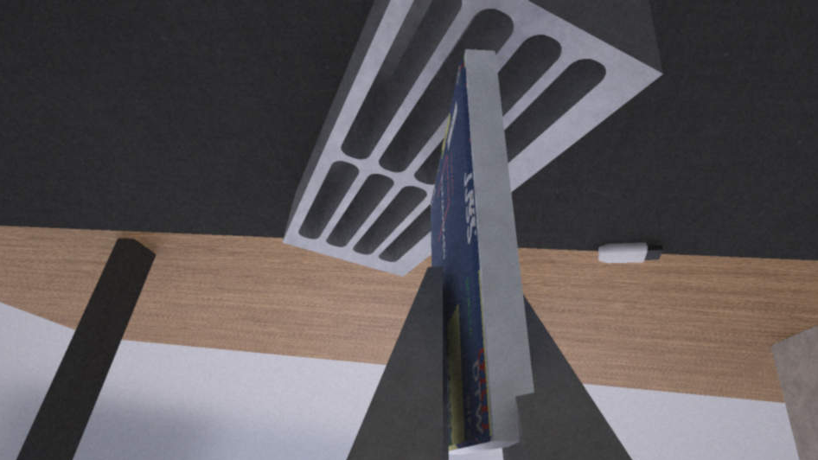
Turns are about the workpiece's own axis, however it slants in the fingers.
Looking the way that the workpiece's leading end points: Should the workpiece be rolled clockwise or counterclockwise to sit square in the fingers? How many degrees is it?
10° counterclockwise
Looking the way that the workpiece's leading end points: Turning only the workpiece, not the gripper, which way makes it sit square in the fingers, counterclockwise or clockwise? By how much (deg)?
10° counterclockwise
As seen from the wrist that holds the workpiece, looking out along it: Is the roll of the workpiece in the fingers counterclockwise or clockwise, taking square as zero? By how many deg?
10° clockwise
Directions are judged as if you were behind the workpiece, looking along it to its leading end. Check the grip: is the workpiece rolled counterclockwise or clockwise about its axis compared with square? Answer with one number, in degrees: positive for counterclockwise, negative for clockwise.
-10
